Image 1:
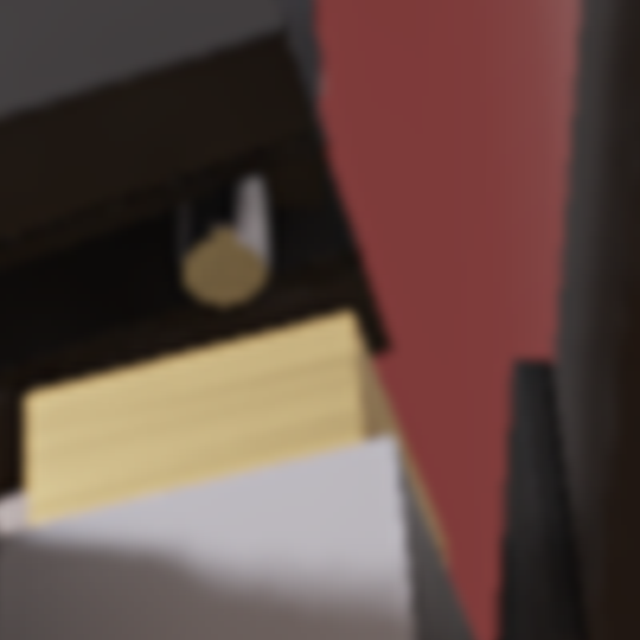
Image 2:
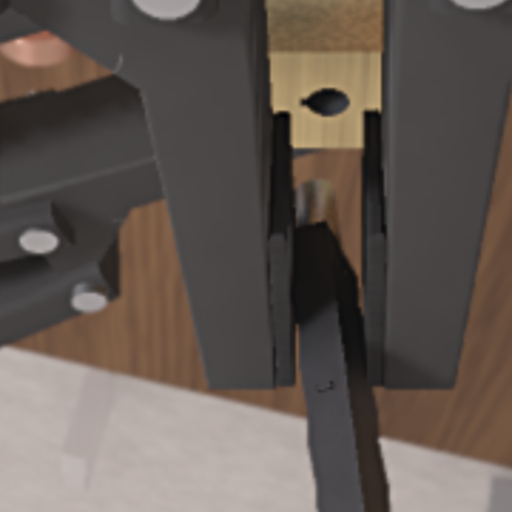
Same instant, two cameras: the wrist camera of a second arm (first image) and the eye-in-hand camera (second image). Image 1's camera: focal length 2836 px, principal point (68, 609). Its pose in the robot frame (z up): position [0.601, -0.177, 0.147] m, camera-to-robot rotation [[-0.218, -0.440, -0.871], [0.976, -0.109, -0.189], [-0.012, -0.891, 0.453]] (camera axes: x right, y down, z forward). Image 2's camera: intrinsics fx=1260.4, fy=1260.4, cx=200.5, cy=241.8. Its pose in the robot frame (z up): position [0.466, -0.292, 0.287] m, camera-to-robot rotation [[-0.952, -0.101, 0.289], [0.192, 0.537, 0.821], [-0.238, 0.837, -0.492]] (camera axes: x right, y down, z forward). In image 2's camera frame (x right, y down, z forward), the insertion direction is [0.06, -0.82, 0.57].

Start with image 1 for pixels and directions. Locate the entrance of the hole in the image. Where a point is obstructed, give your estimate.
(242, 470)
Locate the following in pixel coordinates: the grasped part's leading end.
(224, 271)
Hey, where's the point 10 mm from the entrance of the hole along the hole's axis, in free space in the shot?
(232, 308)
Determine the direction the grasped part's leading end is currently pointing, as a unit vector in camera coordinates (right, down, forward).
[-0.03, 0.72, -0.70]
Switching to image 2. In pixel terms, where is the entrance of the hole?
(328, 102)
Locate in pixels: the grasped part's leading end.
(314, 191)
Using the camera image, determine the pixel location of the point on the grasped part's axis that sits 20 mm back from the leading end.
(337, 373)
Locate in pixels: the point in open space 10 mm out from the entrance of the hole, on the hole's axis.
(328, 181)
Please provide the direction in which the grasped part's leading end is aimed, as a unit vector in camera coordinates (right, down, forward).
[-0.05, -0.81, 0.58]
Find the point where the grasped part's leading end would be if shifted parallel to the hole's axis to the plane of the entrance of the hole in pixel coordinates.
(314, 102)
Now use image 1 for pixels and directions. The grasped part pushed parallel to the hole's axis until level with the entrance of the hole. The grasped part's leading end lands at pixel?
(234, 451)
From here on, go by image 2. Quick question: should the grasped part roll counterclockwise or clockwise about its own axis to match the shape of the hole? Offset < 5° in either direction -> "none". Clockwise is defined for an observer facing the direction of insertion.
clockwise
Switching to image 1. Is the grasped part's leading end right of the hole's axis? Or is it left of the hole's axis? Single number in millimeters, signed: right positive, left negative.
-0.3
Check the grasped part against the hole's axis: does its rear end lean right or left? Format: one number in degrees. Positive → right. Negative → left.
1.4
